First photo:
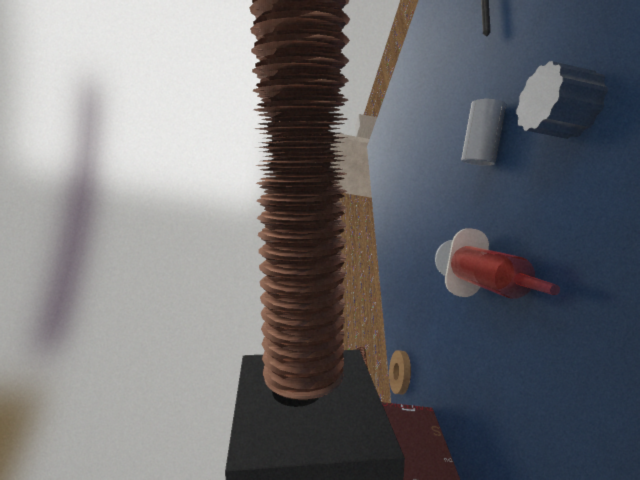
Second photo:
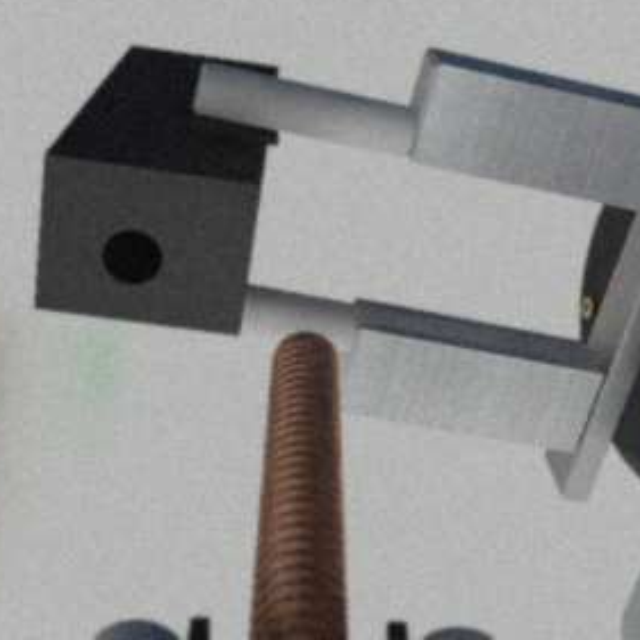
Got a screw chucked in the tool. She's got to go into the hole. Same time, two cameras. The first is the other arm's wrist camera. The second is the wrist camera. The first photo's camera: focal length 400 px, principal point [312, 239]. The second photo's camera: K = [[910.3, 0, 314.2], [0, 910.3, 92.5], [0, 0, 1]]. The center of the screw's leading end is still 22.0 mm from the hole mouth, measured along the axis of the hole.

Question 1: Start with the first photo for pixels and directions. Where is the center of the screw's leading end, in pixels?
[303, 376]

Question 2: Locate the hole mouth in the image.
[297, 390]

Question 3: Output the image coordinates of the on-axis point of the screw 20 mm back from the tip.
[302, 214]

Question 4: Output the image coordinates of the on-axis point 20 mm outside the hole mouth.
[295, 300]

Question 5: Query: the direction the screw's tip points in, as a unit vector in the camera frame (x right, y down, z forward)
[0.01, 0.97, 0.23]

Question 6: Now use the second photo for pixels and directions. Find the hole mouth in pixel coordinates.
[132, 257]

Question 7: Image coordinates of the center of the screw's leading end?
[305, 358]

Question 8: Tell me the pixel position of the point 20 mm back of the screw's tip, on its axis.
[303, 450]

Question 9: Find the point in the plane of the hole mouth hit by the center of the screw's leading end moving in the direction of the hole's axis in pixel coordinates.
[307, 284]

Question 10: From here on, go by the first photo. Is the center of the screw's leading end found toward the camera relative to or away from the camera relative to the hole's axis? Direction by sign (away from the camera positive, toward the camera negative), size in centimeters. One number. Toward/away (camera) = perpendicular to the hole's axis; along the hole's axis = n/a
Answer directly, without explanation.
-2.98

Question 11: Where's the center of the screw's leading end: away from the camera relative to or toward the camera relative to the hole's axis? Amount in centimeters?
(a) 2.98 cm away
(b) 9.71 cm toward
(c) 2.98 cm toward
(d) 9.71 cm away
c

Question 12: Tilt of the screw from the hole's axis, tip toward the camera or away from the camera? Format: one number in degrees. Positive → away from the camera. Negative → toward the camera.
0

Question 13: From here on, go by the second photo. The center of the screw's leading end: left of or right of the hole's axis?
right
